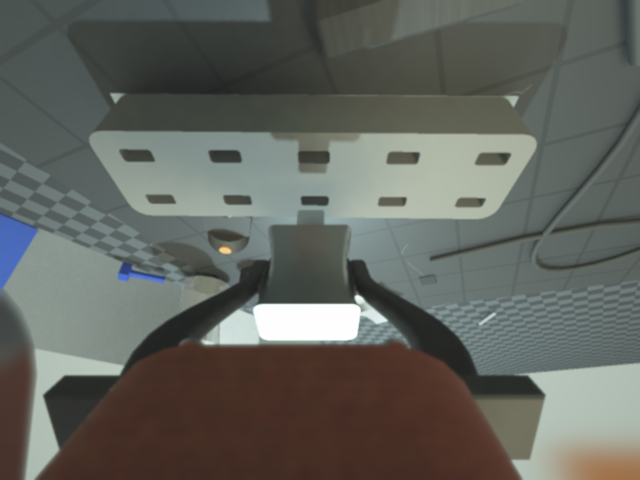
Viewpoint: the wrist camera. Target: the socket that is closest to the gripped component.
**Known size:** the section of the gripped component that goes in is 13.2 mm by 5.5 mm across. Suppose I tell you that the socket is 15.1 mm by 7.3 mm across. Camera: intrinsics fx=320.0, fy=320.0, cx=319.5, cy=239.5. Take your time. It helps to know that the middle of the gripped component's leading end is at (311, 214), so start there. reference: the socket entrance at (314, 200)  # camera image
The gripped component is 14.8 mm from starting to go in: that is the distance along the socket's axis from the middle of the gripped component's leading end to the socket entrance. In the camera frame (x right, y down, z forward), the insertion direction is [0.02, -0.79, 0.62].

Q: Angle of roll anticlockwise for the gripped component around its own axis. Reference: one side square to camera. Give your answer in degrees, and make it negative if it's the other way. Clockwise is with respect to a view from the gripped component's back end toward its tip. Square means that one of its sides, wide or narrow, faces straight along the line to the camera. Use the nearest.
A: 2.9

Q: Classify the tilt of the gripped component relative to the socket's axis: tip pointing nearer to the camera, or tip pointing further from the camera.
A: Further

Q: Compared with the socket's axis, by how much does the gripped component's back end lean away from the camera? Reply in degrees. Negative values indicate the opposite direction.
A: -7.4

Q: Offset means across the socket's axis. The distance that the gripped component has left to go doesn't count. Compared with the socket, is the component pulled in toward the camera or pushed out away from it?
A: Pulled in
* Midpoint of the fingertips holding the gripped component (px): (309, 264)
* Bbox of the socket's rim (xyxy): [300, 195, 328, 205]
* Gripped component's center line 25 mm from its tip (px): (309, 250)
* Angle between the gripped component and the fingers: 27.8°
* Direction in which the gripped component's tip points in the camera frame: [0.00, -0.70, 0.71]
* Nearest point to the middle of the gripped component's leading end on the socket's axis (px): (314, 221)
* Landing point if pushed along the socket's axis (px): (311, 193)
